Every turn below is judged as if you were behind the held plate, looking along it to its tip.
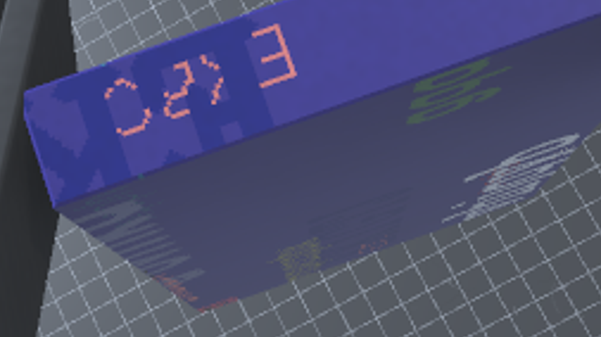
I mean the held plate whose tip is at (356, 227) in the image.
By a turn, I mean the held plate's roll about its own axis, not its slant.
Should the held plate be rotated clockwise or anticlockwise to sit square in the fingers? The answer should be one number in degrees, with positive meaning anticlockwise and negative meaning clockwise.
-22

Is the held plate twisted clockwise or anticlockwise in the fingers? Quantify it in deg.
22 degrees anticlockwise
